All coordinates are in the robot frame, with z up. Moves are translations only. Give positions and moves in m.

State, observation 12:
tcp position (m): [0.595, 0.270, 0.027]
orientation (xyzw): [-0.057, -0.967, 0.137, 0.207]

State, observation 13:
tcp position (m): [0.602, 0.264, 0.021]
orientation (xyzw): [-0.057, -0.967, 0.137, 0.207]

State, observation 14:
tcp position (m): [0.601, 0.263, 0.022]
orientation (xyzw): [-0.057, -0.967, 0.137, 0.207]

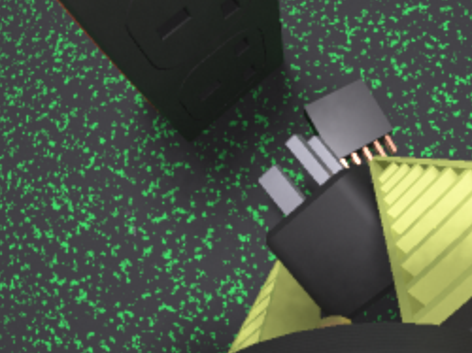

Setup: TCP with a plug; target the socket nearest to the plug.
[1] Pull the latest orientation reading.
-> [-0.057, -0.967, 0.137, 0.207]
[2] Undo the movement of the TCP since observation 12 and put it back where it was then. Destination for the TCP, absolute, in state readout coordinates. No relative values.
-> [0.595, 0.270, 0.027]
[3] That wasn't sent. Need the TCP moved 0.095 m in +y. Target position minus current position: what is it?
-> [0.000, 0.095, 0.000]
